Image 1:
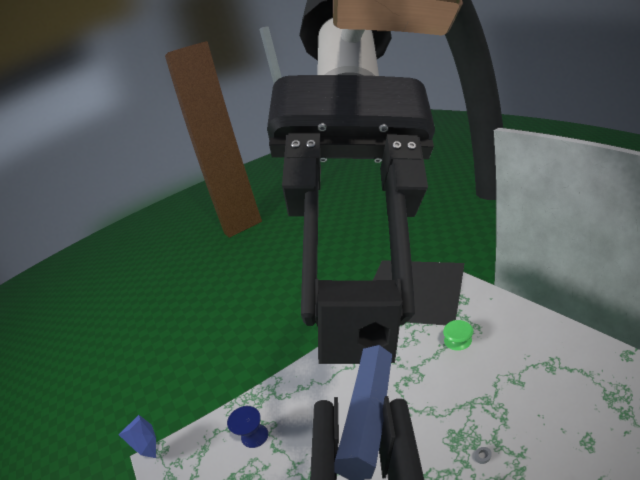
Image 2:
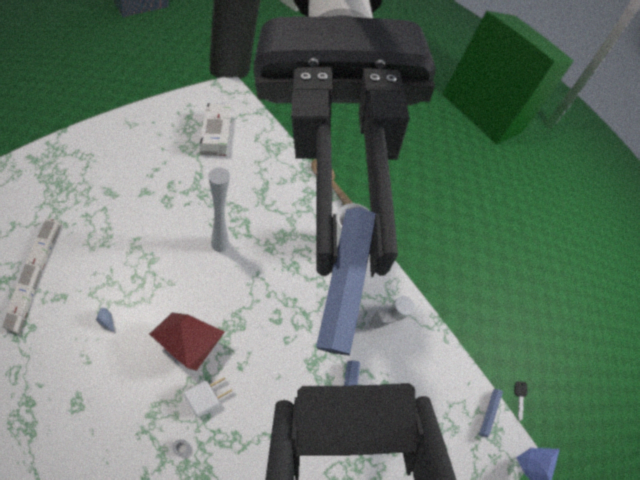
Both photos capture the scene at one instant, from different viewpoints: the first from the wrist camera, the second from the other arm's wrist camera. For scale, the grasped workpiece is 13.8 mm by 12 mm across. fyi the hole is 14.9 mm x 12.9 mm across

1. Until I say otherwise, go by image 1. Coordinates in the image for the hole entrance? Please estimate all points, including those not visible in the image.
(373, 336)

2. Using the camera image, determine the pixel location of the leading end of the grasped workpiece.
(376, 358)

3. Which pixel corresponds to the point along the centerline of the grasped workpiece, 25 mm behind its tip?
(368, 400)

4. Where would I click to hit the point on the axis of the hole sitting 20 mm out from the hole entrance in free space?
(379, 365)

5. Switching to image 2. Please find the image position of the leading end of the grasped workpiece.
(333, 351)

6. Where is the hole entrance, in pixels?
(333, 385)

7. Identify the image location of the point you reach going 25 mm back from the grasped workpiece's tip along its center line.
(346, 286)

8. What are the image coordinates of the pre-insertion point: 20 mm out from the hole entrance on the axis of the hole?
(332, 329)

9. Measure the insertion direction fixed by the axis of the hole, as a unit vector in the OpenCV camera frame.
[0.00, 0.92, -0.40]

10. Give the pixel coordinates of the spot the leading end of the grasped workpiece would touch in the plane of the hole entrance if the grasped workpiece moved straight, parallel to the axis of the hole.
(333, 386)

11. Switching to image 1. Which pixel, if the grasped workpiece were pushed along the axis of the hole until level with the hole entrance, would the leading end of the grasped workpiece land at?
(373, 340)

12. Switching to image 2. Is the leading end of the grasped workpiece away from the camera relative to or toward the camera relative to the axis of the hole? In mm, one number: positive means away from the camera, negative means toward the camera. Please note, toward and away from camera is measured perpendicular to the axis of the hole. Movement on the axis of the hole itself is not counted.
2.1

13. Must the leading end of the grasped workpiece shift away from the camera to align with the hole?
No

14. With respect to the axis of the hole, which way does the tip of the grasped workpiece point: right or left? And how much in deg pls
12 degrees left

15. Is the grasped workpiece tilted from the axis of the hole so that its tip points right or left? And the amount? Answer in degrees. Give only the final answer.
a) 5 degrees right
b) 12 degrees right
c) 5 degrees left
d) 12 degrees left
d

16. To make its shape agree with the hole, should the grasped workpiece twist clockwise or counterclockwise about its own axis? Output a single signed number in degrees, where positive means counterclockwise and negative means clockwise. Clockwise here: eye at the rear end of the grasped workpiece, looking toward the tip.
6

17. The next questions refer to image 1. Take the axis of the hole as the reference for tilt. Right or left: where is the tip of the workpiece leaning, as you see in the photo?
right
